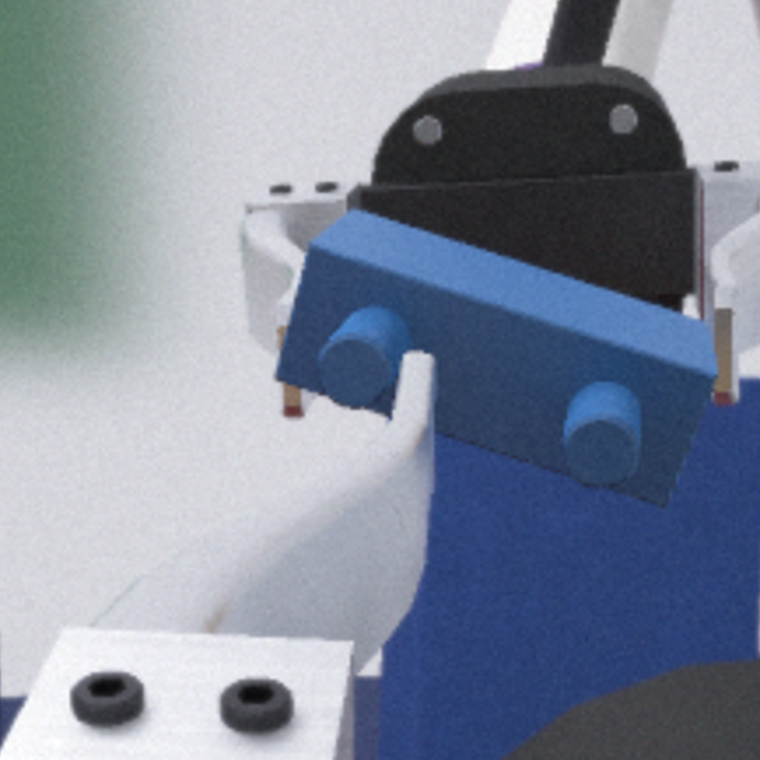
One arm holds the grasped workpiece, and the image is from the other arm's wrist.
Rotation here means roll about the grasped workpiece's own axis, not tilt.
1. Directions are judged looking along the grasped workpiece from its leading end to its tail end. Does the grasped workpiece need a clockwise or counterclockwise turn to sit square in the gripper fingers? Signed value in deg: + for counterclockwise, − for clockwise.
20

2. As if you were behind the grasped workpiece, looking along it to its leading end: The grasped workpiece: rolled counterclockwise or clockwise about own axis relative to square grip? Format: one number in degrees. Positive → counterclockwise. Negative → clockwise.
20

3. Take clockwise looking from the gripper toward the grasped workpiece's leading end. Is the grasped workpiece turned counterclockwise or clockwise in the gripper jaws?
counterclockwise
